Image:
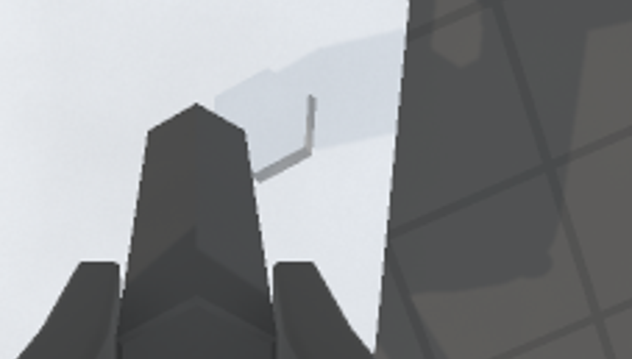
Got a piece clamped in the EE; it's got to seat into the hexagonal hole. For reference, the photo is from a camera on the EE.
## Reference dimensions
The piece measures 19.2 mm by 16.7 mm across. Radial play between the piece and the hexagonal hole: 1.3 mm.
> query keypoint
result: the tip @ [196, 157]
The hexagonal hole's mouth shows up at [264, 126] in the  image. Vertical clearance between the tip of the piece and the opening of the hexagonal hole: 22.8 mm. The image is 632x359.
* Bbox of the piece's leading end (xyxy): [152, 109, 241, 203]
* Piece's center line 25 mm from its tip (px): [196, 197]
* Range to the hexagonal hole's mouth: 24.6 cm
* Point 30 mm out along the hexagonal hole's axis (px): [291, 166]
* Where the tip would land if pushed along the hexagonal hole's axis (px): [183, 127]
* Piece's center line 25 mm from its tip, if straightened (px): [213, 196]
